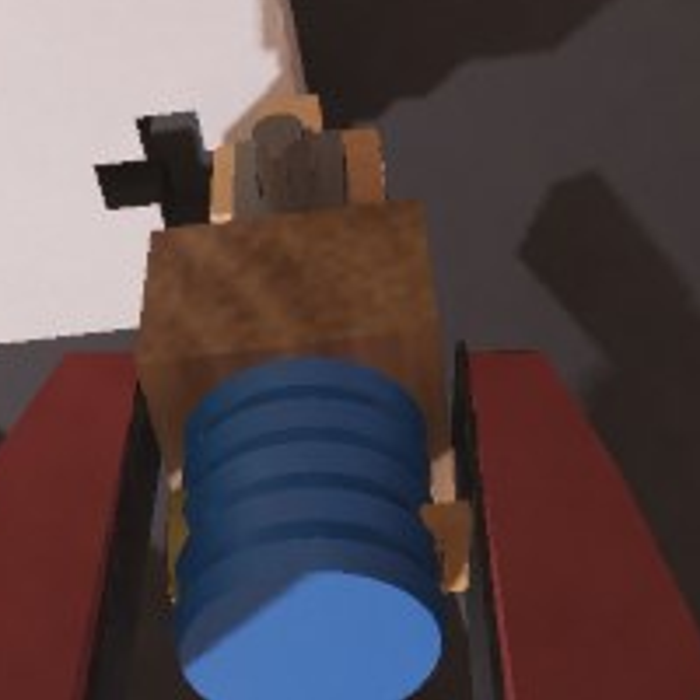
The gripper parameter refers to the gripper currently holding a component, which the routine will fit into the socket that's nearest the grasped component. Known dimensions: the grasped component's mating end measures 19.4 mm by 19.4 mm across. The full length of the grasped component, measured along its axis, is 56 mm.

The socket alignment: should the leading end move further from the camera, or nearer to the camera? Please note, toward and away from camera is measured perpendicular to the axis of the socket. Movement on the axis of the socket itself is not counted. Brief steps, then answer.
Leading end at (299, 156), socket at (181, 178)
Gap along the axis ≈ 0.4 mm
Pushed straight in, it lands at (299, 154)
Its miss has a component of 30.3 px nearer to the camera
Scale that way ≈ 6.35 px/mm
Offset = 30.3 / 6.35 = 4.8 mm
So: Further

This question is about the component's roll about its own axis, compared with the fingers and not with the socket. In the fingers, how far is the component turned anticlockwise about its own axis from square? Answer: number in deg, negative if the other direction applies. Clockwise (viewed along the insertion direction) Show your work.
Across its leading end, its midline runs from (223, 166) to (376, 147)
Square in the fingers, that would run from (222, 159) to (376, 154)
So it's rolled about 7° anticlockwise
So: 7

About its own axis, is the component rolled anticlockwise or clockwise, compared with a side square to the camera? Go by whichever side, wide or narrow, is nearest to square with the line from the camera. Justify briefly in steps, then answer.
Across its leading end, its midline runs from (223, 166) to (376, 147)
Square to the camera, that would run from (222, 159) to (376, 154)
So it's rolled about 6° anticlockwise
So: Anticlockwise

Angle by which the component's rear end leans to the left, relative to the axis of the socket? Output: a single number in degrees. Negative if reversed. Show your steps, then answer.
Leading end at (299, 156)
50 mm back along its center line: (309, 574)
If it were straight, that would be at (295, 567)
The difference has a component of 15.5 px to the right
At about 11.94 px/mm, that's 15.5 / 11.94 = 1.3 mm
Its rear end leans asin(1.3 / 50) = 1° that way, so its leading end points to the left
So: -1

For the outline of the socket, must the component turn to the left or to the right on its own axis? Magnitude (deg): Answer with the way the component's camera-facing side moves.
1° left

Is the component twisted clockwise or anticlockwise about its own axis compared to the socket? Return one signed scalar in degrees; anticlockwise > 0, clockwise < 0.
-1
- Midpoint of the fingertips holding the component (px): (306, 391)
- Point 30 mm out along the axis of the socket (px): (153, 390)
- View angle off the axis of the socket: 43°
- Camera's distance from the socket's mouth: 15.4 cm
